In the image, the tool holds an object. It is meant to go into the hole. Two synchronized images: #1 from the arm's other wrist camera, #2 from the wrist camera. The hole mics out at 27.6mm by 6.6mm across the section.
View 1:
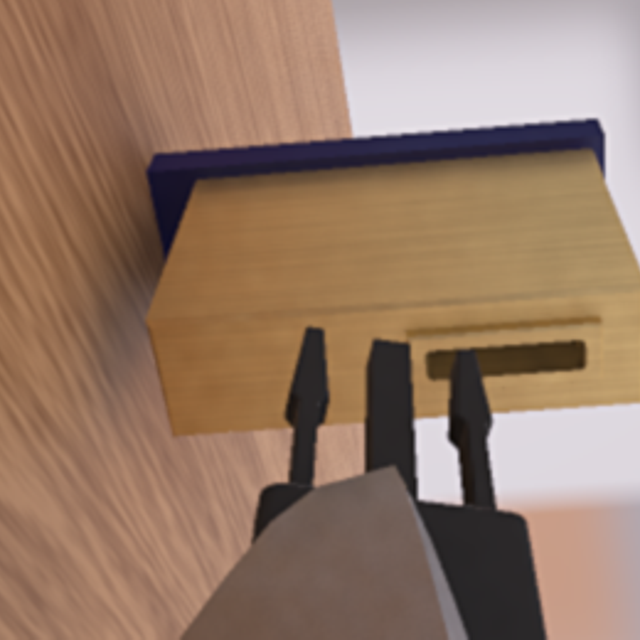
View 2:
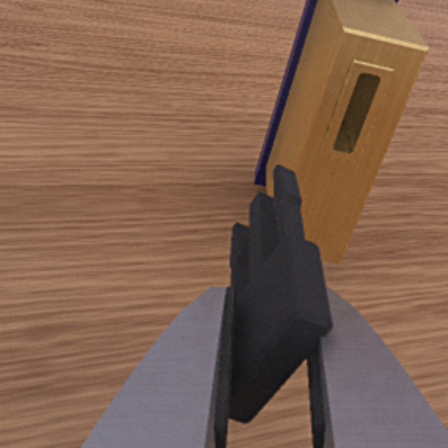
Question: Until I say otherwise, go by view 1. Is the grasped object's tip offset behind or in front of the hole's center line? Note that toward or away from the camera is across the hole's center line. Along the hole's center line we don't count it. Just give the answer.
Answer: In front
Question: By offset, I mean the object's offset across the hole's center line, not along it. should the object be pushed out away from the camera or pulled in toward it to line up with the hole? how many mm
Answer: pushed out away from the camera, 23.9 mm
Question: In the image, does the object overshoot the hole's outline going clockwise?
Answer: Yes.
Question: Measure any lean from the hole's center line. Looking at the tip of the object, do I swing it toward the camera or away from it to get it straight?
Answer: Away
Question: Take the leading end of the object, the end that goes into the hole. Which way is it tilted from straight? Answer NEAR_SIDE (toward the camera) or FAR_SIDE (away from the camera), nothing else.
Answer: NEAR_SIDE
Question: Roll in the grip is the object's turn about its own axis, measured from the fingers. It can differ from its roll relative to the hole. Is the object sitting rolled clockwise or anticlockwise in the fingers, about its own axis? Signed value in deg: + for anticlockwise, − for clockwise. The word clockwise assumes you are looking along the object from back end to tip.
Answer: -30.8
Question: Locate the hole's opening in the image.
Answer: (505, 360)
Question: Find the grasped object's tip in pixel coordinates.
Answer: (387, 353)
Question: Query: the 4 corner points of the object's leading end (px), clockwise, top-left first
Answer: (305, 325), (476, 350), (467, 380), (299, 356)
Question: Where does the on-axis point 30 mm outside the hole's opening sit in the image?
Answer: (529, 507)
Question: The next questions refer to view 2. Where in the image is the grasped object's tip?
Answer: (263, 201)
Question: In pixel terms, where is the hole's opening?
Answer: (356, 114)
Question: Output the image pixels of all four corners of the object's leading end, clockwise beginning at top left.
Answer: (277, 163), (296, 172), (249, 236), (231, 228)
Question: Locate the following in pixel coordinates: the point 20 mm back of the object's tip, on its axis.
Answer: (266, 262)
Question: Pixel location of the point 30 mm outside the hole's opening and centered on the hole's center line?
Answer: (376, 179)
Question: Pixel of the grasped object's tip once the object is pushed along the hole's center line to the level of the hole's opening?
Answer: (263, 147)
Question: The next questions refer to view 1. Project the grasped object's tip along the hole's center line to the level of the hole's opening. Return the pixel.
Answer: (388, 252)
